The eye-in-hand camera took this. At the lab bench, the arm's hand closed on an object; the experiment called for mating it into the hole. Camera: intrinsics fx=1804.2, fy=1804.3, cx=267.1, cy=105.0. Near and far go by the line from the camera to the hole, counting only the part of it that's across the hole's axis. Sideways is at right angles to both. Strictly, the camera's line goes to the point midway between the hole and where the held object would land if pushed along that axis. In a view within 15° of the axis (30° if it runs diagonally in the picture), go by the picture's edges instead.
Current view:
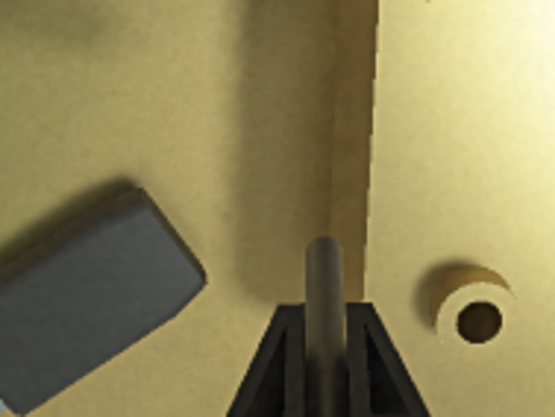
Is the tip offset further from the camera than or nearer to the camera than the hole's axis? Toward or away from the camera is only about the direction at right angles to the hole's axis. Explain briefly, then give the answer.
Tip at [324, 252], hole at [479, 322]
Gap along the axis ≈ 12.7 mm
Pushed straight in, it lands at [310, 211]
Its miss has a component of 167.4 px nearer to the camera
Scale that way ≈ 7.58 px/mm
Offset = 167.4 / 7.58 = 22.1 mm
Answer: nearer
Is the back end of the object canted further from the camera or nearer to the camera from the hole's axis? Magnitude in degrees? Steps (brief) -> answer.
Tip at [324, 252]
30 mm back along its center line: [326, 375]
If it were straight, that would be at [364, 374]
The difference has a component of 12.7 px nearer to the camera
At about 9.35 px/mm, that's 12.7 / 9.35 = 1.4 mm
Its back end leans asin(1.4 / 30) = 3° that way, so its tip points further from the camera
Answer: 3° nearer
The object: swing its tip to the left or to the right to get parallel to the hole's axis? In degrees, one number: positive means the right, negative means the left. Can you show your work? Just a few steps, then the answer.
Tip at [324, 252]
30 mm back along its center line: [326, 375]
If it were straight, that would be at [364, 374]
The difference has a component of 34.7 px to the left
At about 10.43 px/mm, that's 34.7 / 10.43 = 3.3 mm
Its back end leans asin(3.3 / 30) = 6° that way, so its tip points to the right
Answer: -6
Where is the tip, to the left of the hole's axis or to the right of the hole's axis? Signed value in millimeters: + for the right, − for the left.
-13.5
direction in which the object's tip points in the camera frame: [0.02, -0.31, 0.95]
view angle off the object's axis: 23°
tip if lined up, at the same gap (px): [502, 369]
